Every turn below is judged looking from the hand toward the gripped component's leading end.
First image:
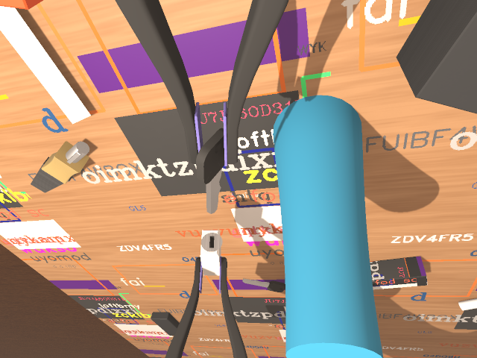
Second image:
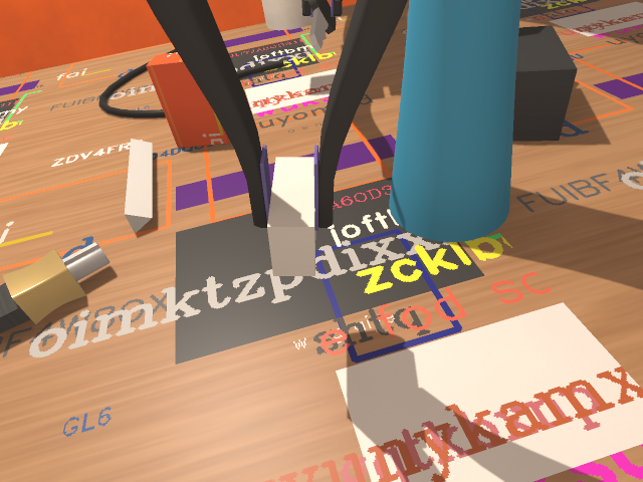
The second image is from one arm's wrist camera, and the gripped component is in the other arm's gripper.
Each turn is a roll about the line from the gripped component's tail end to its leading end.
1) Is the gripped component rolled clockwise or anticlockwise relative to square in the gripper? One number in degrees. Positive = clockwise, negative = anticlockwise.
32
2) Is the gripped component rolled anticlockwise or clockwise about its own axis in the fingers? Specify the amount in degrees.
32 degrees clockwise
